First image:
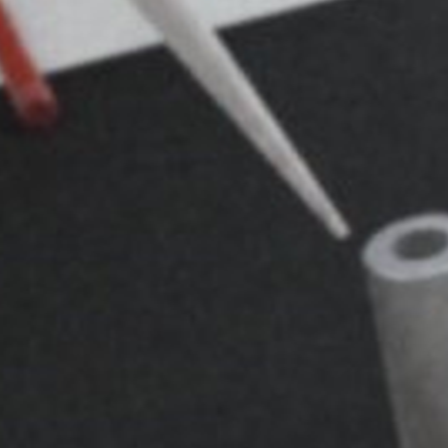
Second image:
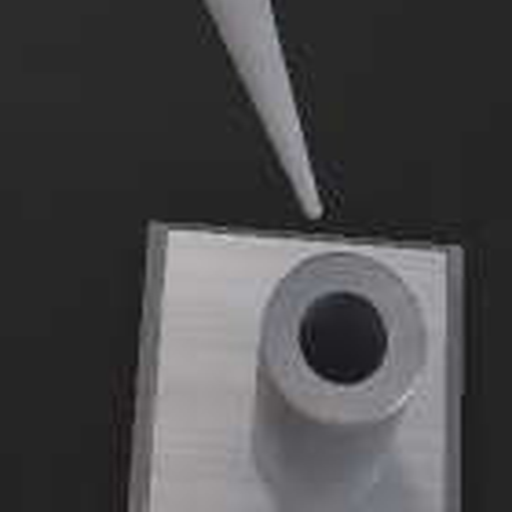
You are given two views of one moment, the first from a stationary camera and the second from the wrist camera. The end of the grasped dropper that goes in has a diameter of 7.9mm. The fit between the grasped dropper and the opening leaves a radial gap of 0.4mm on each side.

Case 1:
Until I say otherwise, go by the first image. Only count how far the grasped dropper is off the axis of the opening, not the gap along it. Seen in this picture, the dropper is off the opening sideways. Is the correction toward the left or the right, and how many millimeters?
Toward the right, 10.3 mm

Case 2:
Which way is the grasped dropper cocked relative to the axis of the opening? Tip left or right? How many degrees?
24 degrees right

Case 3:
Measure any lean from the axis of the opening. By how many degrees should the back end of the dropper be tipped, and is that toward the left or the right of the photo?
24°, toward the right.

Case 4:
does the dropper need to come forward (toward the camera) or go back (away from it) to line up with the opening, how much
forward, 6.5 mm

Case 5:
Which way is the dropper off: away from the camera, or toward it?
away

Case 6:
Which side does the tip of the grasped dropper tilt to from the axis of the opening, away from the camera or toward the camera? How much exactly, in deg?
5 degrees toward
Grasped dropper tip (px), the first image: [343, 234]
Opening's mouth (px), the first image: [420, 244]
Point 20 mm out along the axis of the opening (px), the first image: [396, 115]
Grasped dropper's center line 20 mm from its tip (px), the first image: [259, 126]
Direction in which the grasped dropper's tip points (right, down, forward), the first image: [0.55, 0.78, 0.30]
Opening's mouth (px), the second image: [343, 337]
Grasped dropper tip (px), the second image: [313, 211]
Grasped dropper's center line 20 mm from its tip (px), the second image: [270, 90]
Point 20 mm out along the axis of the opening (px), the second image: [353, 296]
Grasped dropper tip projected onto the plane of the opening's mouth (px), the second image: [313, 212]
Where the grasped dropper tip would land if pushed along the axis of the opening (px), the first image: [344, 237]

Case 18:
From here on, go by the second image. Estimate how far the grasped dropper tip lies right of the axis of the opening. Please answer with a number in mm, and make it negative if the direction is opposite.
-2.4
